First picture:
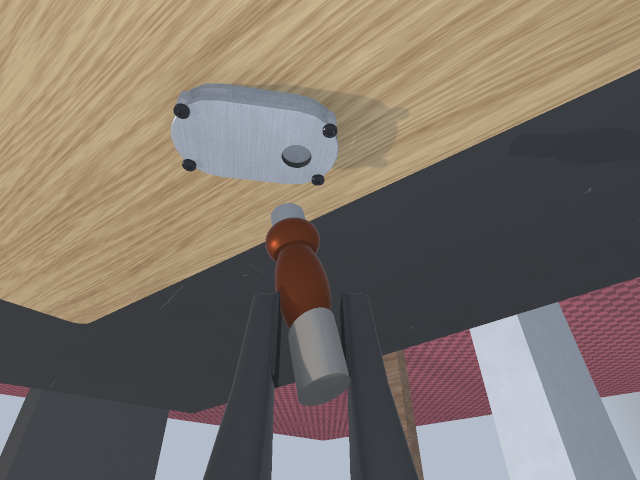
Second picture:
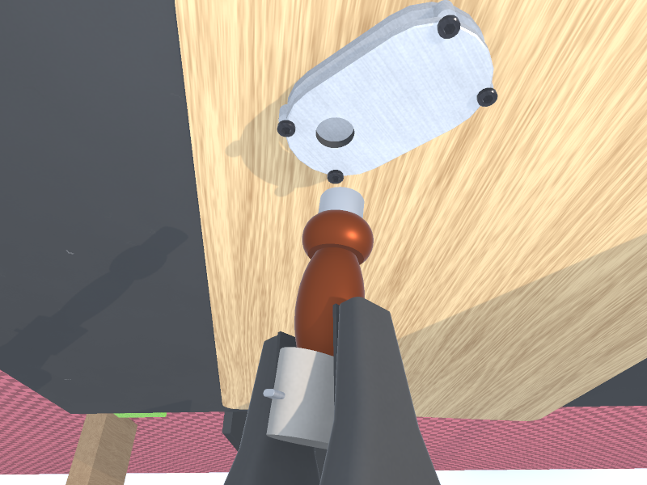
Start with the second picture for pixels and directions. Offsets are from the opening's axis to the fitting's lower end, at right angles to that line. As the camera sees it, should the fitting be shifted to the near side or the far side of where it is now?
the far side
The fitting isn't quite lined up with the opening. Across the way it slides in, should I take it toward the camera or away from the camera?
away
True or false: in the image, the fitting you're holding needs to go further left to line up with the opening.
True
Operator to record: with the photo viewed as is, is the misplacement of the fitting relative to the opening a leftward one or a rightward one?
Rightward
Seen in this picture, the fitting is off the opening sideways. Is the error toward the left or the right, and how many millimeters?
Toward the right, 1.5 mm
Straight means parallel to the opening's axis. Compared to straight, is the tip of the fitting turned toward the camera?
Yes
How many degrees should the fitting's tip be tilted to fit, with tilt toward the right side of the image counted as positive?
-7°
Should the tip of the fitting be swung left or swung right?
It should be swung left.
